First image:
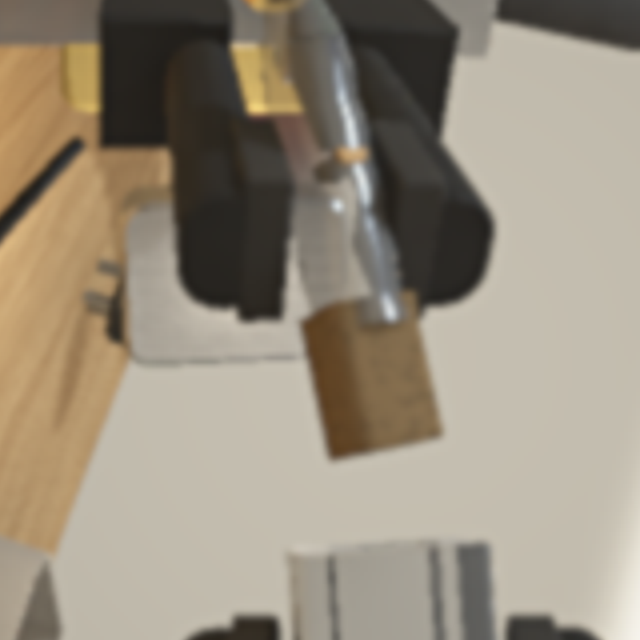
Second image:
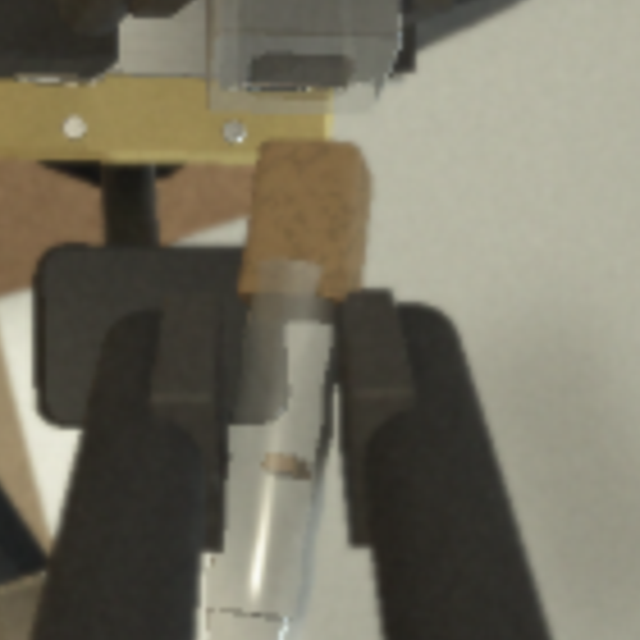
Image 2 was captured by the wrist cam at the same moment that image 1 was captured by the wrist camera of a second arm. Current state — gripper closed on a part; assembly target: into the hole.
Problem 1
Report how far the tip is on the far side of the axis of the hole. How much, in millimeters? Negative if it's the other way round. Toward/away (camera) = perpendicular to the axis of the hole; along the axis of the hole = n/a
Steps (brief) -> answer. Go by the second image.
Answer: The second image: tip at [317, 160], hole at [299, 77]
The first image: tip at [386, 450], hole at [381, 545]
Let g be the gap along the axis, d the offset away from the second image's camera, and s the offset to the right in the second image
s ≈ 1.6 mm
In the second image it looks 8.7 mm out along the axis: 0.9 g + 0.44 d = 8.7
In the first image it looks 10.4 mm out along the axis: 1.0 g - 0.04 d + 0.01 s = 10.4
Solving: g = 10.3 mm, d = -1.4 mm
Answer: -1.4

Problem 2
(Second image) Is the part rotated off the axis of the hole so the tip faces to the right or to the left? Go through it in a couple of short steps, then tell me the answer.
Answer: Tip at [317, 160]
30 mm back along its center line: [280, 445]
If it were straight, that would be at [330, 447]
The difference has a component of 49.1 px to the left
At about 10.52 px/mm, that's 49.1 / 10.52 = 4.7 mm
Its back end leans asin(4.7 / 30) = 9° that way, so its tip points to the right
Answer: right

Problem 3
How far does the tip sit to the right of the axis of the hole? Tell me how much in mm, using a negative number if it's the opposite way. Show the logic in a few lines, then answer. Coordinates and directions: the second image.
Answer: Tip at [317, 160], hole at [299, 77]
Gap along the axis ≈ 10.3 mm
Pushed straight in, it lands at [313, 71]
Its miss has a component of 14.3 px to the right
Scale that way ≈ 9.19 px/mm
Offset = 14.3 / 9.19 = 1.6 mm
Answer: 1.6

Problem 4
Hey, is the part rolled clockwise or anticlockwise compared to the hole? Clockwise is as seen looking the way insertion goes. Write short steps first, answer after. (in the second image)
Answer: Across its tip, its midline runs from [270, 158] to [366, 161]
Matched to the hole, that would run from [269, 152] to [366, 167]
So it's rolled about 19° anticlockwise
Answer: anticlockwise

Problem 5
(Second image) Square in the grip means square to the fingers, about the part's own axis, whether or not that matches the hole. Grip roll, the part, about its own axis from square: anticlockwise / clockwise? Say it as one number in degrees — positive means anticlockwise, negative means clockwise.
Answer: 13
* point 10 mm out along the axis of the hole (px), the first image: [375, 452]
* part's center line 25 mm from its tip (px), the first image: [338, 232]
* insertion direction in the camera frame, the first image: [0.06, 0.99, -0.14]
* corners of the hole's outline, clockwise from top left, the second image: [251, 52], [358, 54], [343, 100], [244, 98]
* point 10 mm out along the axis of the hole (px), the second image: [303, 162]
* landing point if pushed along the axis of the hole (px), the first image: [392, 544]
